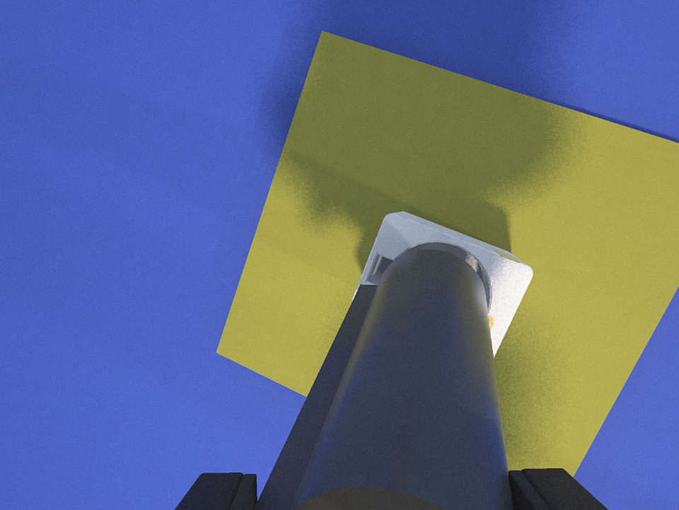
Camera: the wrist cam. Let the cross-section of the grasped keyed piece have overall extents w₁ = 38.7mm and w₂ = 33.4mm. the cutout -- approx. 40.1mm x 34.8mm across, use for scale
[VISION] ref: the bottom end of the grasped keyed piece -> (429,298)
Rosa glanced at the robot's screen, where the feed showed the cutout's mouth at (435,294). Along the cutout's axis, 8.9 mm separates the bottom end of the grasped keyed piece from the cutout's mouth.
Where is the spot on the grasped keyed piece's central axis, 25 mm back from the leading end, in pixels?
(424,343)

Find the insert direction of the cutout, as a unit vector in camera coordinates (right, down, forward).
[0.24, -0.12, 0.96]

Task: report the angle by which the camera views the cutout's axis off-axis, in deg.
12

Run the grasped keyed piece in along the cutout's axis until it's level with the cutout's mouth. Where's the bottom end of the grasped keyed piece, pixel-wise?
(430,293)

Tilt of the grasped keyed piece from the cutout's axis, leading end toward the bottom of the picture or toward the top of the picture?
Up

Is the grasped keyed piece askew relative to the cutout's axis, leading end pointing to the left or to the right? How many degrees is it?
1 degree right

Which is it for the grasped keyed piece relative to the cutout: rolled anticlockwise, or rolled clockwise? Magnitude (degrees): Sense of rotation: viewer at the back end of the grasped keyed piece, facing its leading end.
22 degrees anticlockwise

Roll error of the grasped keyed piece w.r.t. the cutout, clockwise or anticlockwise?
Anticlockwise
